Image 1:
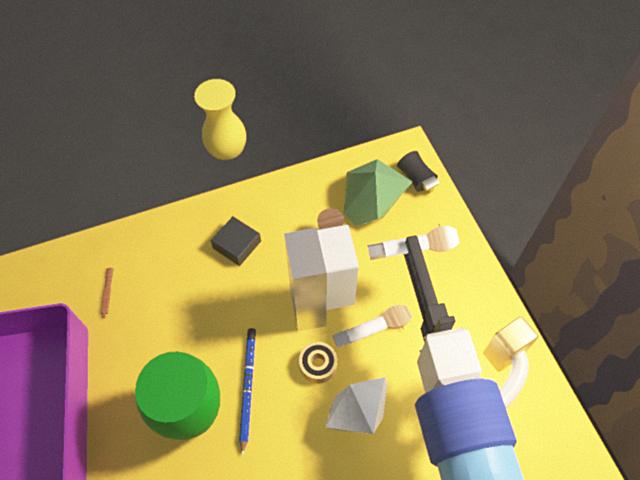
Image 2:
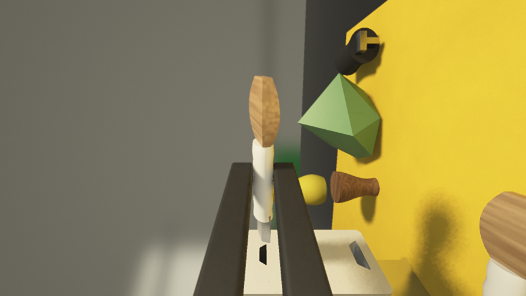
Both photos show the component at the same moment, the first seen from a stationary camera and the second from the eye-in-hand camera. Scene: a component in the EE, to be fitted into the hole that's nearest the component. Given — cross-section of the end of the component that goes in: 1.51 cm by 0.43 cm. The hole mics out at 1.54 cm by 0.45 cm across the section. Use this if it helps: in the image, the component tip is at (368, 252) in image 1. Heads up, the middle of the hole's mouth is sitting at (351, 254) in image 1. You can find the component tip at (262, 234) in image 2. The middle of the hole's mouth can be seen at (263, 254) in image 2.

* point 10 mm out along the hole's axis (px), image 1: (362, 252)
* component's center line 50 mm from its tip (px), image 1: (420, 243)
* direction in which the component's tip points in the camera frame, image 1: [-0.98, 0.17, -0.09]
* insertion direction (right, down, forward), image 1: [-0.98, 0.17, -0.09]
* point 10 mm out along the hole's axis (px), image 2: (263, 241)
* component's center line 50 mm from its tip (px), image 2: (262, 154)
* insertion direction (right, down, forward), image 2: [0.00, 0.93, 0.37]
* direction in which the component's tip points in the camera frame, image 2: [0.00, 0.93, 0.37]
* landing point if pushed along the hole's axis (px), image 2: (262, 255)
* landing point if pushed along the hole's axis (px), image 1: (351, 255)
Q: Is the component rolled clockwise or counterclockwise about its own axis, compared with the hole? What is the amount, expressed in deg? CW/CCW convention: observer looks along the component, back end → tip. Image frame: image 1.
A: counterclockwise, 16°
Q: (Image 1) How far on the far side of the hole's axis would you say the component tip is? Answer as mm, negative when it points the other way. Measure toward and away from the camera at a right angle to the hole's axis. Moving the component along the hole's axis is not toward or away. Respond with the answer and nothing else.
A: 0
